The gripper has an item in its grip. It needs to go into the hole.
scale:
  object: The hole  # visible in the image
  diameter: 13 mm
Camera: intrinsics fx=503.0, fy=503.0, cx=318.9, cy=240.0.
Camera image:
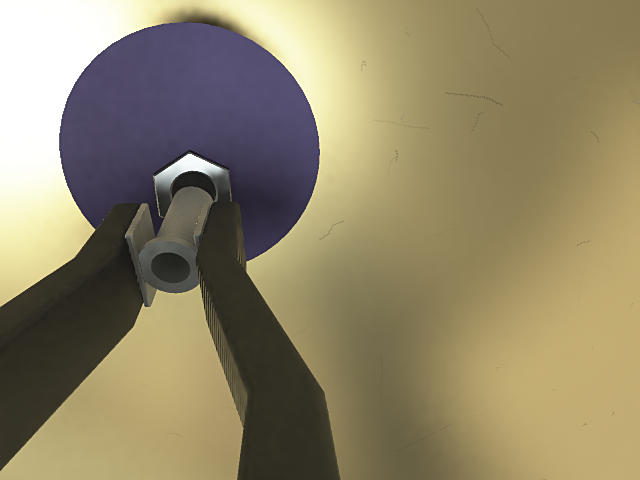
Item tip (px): (193, 204)
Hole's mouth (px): (194, 193)
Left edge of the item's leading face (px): (172, 202)
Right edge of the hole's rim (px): (216, 194)
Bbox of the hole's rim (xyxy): [171, 172, 216, 214]
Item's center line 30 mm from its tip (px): (171, 267)
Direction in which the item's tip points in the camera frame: [-0.02, -0.57, 0.82]
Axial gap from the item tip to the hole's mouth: 3.9 mm
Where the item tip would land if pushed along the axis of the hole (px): (193, 200)
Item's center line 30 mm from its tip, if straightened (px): (192, 245)

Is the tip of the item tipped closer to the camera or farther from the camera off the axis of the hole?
Closer

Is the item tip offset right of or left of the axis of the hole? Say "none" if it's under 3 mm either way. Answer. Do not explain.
none

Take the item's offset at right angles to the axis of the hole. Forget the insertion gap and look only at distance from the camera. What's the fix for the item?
Move it toward the camera.

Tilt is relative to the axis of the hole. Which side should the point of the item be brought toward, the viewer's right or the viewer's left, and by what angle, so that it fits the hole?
The viewer's left, 10°

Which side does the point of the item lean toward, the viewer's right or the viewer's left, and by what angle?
The viewer's right, 10°
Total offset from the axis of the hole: 2.1 mm
